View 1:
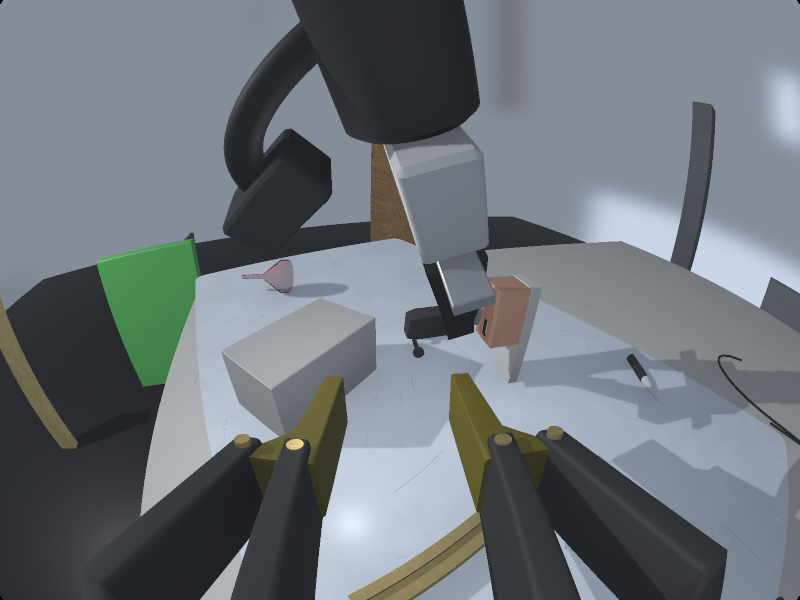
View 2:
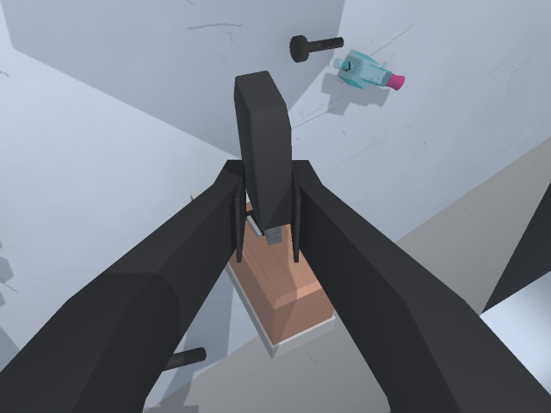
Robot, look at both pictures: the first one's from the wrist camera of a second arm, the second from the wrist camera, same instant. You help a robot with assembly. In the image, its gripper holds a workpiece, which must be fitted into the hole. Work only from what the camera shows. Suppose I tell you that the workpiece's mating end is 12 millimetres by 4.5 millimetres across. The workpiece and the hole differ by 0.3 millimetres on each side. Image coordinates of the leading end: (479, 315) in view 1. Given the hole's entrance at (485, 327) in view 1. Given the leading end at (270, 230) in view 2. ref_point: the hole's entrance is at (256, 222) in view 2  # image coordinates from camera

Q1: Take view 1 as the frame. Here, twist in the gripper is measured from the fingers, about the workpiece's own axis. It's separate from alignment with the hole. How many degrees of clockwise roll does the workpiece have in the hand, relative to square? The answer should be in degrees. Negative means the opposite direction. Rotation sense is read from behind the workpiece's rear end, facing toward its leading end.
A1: -16
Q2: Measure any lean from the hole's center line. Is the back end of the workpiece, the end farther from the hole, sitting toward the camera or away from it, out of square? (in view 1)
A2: Toward the camera
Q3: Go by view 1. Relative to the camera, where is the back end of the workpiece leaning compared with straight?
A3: Toward the camera
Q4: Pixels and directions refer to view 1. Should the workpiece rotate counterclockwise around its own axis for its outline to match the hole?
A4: yes
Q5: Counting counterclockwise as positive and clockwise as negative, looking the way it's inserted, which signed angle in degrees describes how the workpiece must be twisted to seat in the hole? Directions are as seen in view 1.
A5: 11°
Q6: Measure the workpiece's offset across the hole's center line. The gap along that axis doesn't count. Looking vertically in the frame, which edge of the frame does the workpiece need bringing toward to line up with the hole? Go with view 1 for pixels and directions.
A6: The bottom edge
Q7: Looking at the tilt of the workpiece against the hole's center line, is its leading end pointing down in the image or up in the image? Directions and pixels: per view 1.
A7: up
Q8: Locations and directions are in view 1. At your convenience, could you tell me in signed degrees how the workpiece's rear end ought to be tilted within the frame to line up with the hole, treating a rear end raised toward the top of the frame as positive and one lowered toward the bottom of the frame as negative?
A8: +2°
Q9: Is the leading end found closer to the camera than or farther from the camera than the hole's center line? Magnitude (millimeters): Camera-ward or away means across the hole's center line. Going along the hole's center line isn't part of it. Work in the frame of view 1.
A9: 4.7 mm closer
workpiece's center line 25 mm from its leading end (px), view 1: (446, 320)
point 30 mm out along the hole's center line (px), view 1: (445, 331)
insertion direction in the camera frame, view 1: [0.98, -0.07, 0.20]
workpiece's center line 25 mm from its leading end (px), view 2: (265, 174)
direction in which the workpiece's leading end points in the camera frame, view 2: [0.04, 0.67, 0.74]
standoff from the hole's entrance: 5.9 mm
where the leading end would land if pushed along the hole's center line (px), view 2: (270, 241)
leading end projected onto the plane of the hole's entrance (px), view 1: (486, 315)
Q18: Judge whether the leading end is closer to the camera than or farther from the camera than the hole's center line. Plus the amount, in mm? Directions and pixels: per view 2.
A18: 8.4 mm closer
